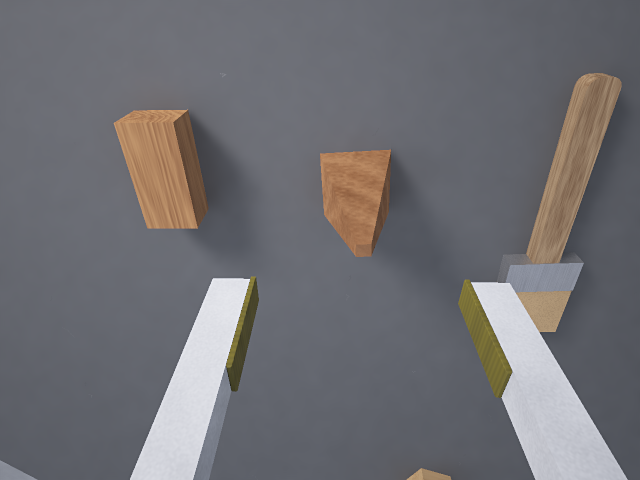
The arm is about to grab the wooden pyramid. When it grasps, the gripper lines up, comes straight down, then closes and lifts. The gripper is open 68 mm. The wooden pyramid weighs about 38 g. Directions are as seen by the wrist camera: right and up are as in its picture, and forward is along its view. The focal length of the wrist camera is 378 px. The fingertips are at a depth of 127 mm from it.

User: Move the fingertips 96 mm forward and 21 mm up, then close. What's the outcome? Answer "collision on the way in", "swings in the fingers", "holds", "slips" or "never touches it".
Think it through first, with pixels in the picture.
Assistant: Open fingertips: (283, 232) and (399, 234)
Their height above the table: 43 mm
Way in: clear.
The fingers overlap it by 25 mm from their tips.
Width at the pads: 23 mm
Once gripped, the pads press on it about 15° from head-on.
Weight: about 38 g
Center of mass: (357, 200), 9 mm horizontally from the middle of where it's gripped
The pads can hold that.
Answer: holds
